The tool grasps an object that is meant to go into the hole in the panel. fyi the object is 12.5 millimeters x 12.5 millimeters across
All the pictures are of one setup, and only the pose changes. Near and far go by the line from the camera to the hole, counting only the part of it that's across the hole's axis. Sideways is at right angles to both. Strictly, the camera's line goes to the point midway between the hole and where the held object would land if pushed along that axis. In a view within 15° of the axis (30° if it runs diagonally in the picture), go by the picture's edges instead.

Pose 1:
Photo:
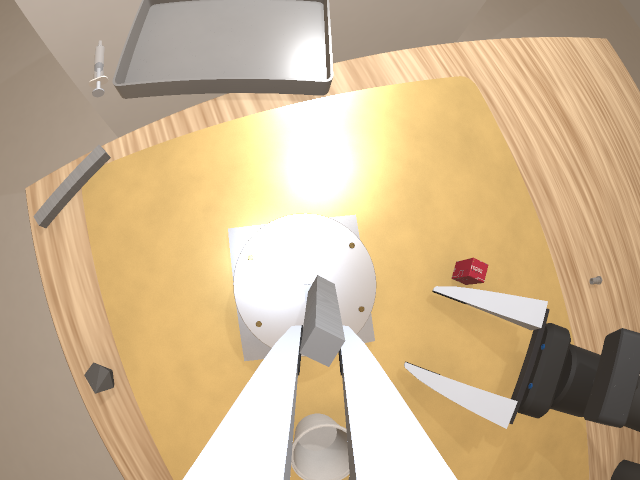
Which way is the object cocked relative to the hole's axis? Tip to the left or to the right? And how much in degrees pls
right, 8°
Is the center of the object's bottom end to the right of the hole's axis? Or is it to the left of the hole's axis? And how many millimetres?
right, 2.7 mm
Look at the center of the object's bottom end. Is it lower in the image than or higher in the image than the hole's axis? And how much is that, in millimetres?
higher, 2.9 mm
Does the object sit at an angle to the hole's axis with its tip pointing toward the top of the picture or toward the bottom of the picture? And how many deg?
up, 16°
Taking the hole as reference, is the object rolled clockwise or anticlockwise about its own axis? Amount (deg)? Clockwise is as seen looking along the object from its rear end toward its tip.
clockwise, 35°
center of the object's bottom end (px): (321, 287)
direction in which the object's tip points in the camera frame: [0.00, -0.10, 0.99]

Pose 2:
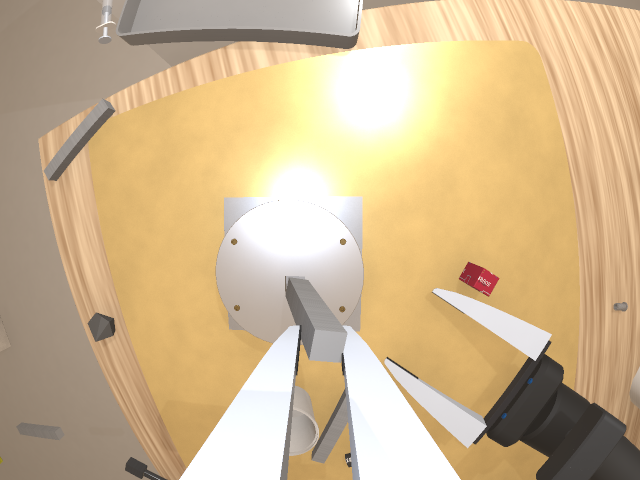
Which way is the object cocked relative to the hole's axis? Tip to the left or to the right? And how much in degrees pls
left, 11°
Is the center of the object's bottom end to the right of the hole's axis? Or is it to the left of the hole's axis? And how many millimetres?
right, 1.8 mm
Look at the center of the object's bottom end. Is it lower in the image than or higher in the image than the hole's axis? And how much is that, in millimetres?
higher, 0.6 mm
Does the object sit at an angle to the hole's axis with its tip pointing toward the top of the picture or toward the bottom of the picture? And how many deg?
0°
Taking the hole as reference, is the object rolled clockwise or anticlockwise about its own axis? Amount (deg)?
clockwise, 11°
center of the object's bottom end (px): (296, 288)
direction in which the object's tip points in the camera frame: [-0.19, -0.10, 0.98]

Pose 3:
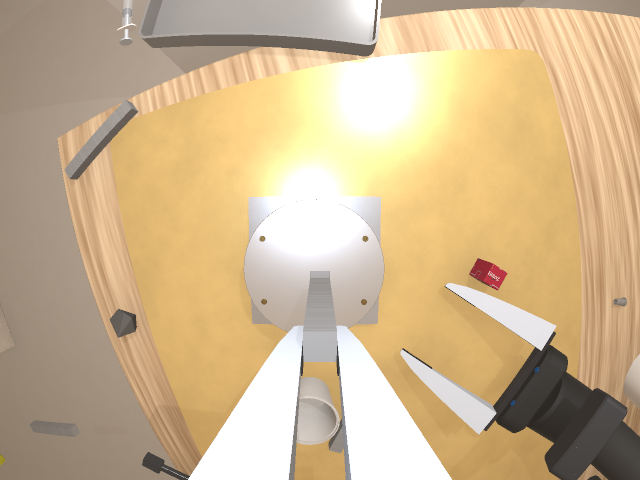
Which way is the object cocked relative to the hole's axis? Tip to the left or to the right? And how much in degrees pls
0°
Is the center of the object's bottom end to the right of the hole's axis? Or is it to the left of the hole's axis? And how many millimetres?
0.0 mm
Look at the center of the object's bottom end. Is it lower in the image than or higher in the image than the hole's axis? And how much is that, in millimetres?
0.0 mm
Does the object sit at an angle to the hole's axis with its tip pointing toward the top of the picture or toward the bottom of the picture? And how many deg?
0°
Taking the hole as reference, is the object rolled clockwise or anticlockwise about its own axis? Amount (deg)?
0°
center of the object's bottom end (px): (319, 287)
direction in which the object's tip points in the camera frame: [0.00, -0.10, 0.99]

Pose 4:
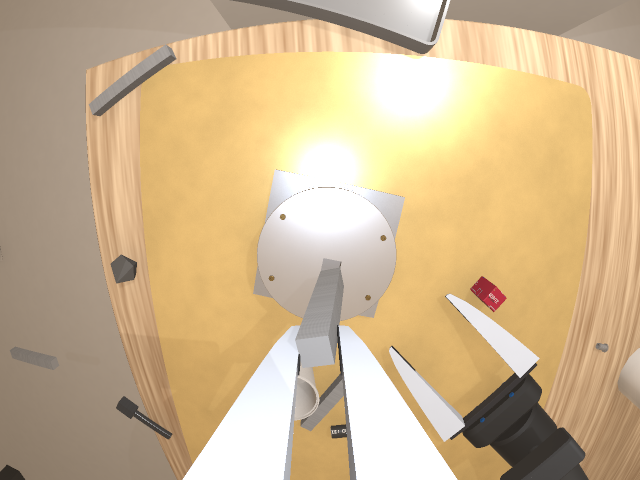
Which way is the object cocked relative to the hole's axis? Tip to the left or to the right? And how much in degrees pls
right, 5°
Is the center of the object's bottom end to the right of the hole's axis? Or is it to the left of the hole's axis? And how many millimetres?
right, 0.9 mm
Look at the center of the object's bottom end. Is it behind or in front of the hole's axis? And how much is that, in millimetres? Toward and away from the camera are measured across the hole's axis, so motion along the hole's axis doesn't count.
in front, 1.2 mm
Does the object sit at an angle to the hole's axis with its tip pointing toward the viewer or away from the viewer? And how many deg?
away, 1°
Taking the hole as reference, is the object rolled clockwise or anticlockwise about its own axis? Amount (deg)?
anticlockwise, 24°
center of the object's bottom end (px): (332, 278)
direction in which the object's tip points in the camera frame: [0.10, -0.19, 0.98]

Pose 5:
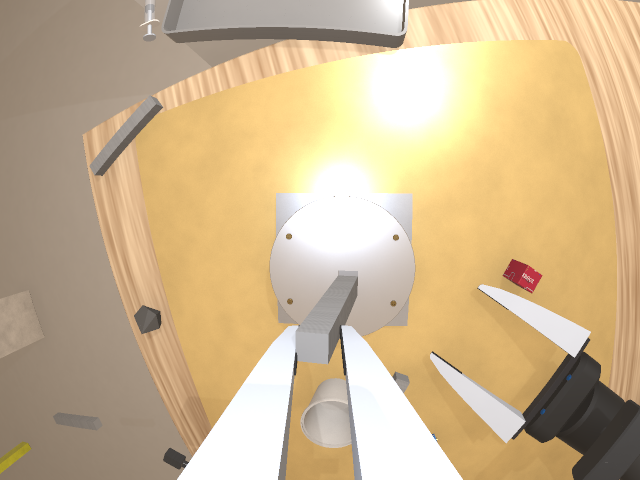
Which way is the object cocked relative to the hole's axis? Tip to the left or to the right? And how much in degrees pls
right, 7°
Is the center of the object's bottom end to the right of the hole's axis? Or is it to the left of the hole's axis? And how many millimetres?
0.0 mm
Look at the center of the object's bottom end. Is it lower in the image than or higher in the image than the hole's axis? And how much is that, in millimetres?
0.0 mm
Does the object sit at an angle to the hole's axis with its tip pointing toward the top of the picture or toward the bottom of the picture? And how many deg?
up, 1°
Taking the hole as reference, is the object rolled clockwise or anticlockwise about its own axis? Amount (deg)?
0°
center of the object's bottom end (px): (347, 285)
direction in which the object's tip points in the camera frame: [0.22, -0.13, 0.97]

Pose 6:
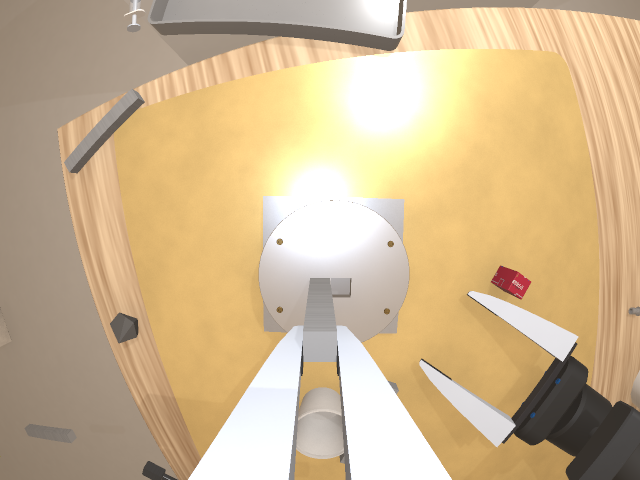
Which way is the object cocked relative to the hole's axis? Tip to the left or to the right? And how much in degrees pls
0°
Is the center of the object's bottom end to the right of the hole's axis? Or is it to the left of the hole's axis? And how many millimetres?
left, 13.6 mm
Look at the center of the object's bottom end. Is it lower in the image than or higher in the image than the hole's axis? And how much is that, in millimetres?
higher, 1.0 mm
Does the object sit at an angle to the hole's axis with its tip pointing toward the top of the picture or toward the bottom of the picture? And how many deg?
0°
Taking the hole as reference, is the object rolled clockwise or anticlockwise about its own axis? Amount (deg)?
anticlockwise, 1°
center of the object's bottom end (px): (319, 287)
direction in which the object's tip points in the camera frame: [0.00, -0.10, 0.99]

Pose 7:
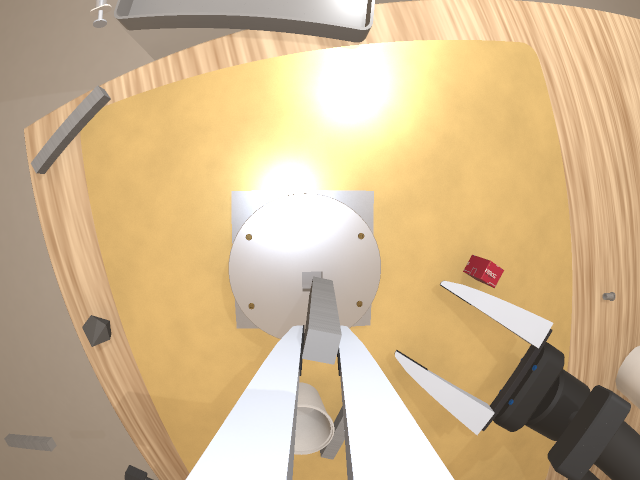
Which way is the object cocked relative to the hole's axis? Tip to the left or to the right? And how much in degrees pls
right, 5°
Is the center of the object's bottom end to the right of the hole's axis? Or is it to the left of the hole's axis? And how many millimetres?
right, 5.2 mm
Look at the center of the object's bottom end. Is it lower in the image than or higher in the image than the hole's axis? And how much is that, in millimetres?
lower, 3.2 mm
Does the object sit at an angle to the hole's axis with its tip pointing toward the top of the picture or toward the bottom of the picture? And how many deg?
down, 1°
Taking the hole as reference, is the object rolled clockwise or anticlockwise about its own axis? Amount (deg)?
clockwise, 12°
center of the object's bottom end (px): (320, 287)
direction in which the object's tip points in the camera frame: [0.00, -0.10, 0.99]

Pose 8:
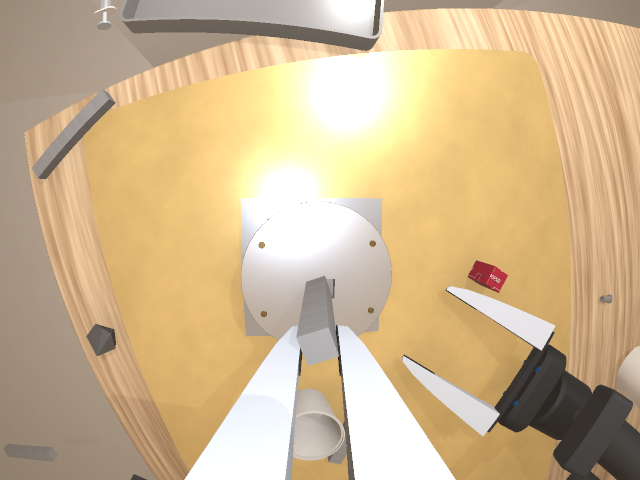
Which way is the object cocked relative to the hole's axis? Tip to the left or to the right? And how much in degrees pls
right, 6°
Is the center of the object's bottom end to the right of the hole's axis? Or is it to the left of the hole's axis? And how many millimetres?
left, 3.1 mm
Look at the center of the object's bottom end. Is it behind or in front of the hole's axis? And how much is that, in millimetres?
in front, 3.5 mm
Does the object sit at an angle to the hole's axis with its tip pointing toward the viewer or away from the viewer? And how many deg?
away, 3°
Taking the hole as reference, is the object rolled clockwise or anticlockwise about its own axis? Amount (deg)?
anticlockwise, 19°
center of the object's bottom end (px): (318, 287)
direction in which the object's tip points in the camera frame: [0.00, -0.10, 0.99]
